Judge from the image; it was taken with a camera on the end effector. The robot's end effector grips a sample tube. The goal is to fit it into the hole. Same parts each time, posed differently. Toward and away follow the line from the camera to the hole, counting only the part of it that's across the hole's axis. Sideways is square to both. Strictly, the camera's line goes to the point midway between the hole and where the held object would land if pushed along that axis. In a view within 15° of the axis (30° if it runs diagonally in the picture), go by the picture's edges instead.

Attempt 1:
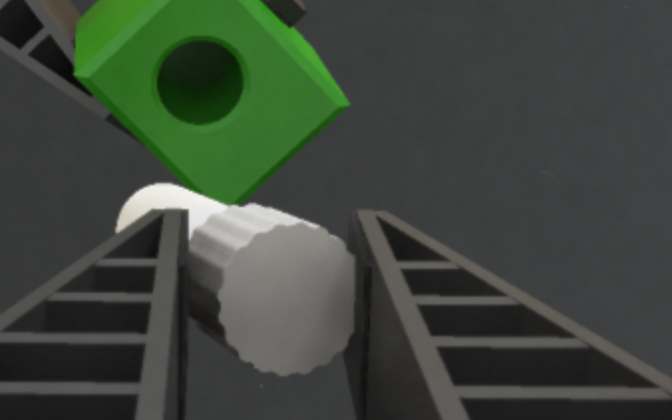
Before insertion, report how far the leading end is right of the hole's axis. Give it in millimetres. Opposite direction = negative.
-9.6
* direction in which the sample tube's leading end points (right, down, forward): [-0.29, -0.11, 0.95]
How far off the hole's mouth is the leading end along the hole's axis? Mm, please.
Unclear from nearly end-on: roughly 16 to 38 mm. A look from the side would help.

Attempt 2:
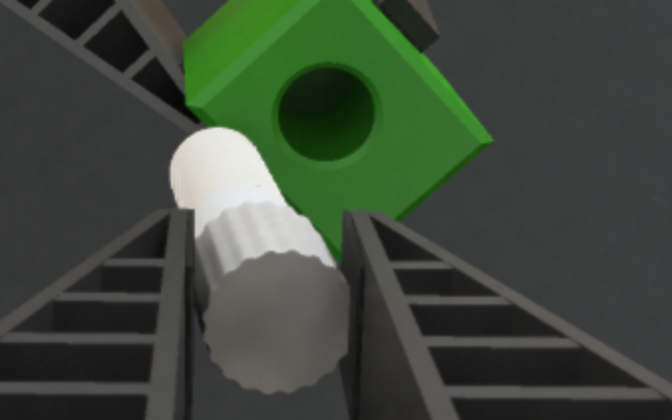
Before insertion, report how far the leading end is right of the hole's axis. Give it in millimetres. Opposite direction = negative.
-16.1
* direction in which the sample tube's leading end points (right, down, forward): [-0.13, -0.30, 0.94]
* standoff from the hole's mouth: 0.7 mm

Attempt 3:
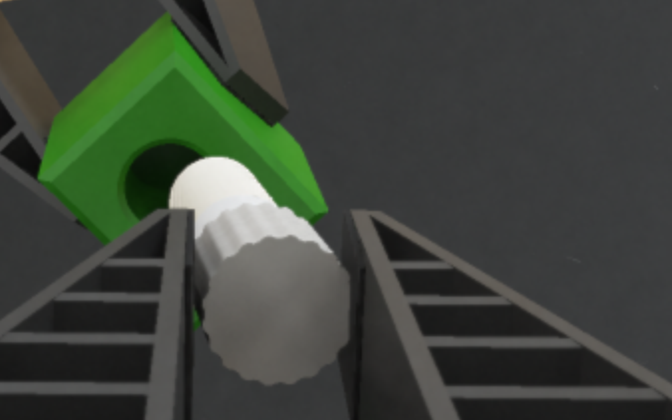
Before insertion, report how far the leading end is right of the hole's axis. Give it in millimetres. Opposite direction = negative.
5.9
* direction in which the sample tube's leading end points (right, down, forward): [-0.13, -0.20, 0.97]
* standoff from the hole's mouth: 10.4 mm

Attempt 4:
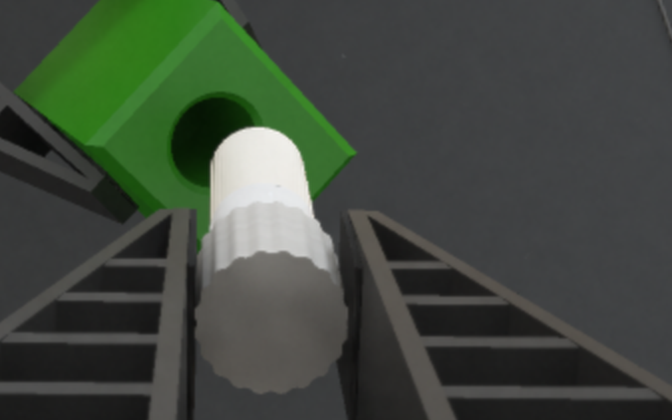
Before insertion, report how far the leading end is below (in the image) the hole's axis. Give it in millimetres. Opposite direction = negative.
0.3
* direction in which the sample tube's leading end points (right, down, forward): [0.00, -0.31, 0.95]
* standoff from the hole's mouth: 10.4 mm

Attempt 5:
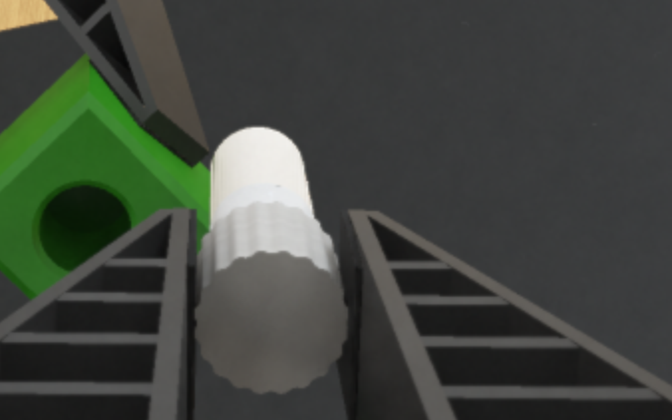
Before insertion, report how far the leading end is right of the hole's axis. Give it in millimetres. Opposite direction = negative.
23.0
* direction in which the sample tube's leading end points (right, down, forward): [0.00, -0.31, 0.95]
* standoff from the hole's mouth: 7.9 mm

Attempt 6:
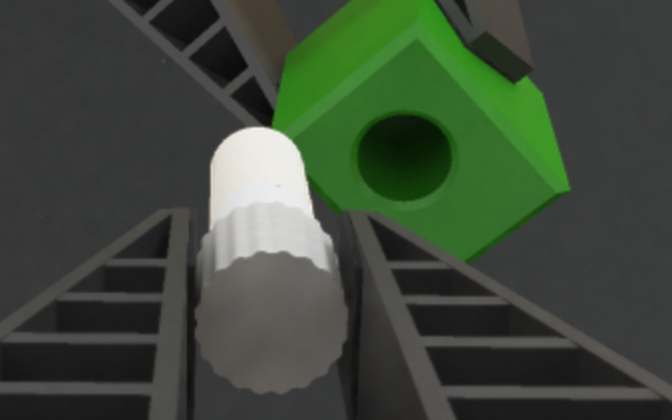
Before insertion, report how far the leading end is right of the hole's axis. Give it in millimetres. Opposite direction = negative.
-19.5
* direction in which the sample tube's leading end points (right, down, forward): [0.00, -0.31, 0.95]
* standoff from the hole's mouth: 6.6 mm

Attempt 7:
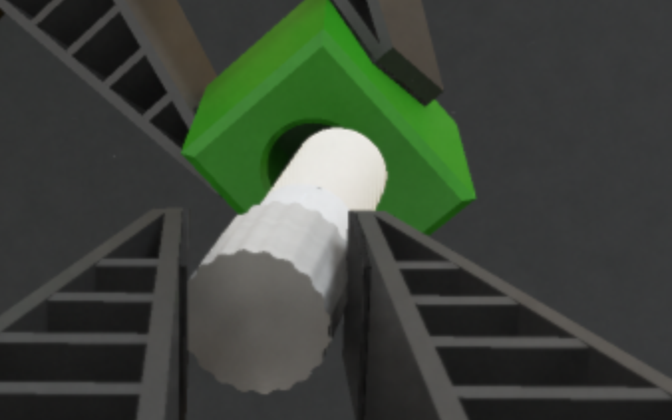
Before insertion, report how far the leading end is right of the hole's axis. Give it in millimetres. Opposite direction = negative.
3.7
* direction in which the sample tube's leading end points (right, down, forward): [0.25, -0.30, 0.92]
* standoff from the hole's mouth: 8.5 mm

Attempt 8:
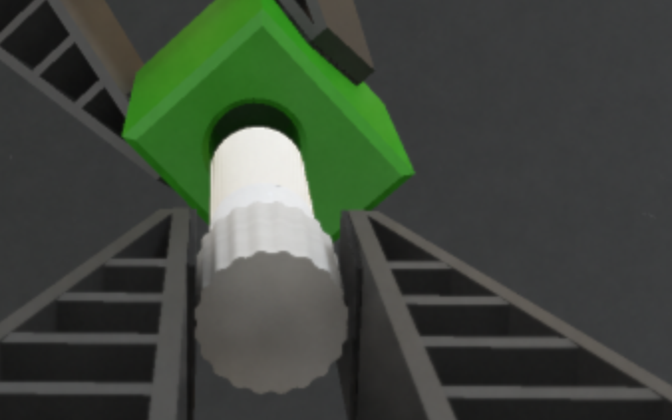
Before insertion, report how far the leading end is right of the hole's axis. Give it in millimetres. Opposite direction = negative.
0.0
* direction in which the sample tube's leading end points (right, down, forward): [0.00, -0.31, 0.95]
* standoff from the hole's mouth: 9.6 mm
